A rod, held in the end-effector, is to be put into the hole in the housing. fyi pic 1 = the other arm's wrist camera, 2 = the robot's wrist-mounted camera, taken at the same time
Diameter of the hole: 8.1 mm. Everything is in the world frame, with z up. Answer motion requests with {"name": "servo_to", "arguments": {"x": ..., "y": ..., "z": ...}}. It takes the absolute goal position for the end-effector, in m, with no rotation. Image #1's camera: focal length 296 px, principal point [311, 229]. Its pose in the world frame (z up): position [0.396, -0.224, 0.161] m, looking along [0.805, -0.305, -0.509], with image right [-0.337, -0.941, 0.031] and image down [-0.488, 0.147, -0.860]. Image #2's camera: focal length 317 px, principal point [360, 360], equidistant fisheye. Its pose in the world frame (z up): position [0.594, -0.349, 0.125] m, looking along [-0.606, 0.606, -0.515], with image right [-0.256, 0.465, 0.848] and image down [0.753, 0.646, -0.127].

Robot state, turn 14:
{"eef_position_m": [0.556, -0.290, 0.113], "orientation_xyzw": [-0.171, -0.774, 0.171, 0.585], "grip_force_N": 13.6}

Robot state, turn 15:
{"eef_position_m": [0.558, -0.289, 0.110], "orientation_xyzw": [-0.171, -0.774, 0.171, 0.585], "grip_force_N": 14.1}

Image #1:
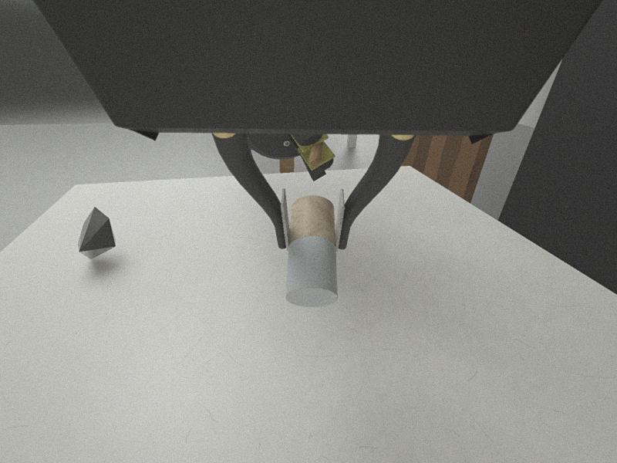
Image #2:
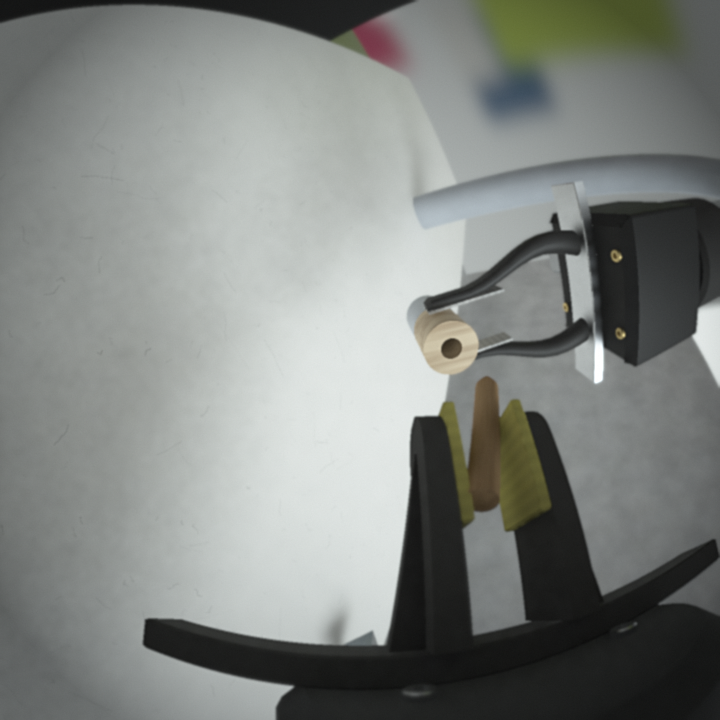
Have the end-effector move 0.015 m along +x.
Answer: {"name": "servo_to", "arguments": {"x": 0.573, "y": -0.289, "z": 0.110}}
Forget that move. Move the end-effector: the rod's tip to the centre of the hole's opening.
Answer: {"name": "servo_to", "arguments": {"x": 0.535, "y": -0.280, "z": 0.095}}
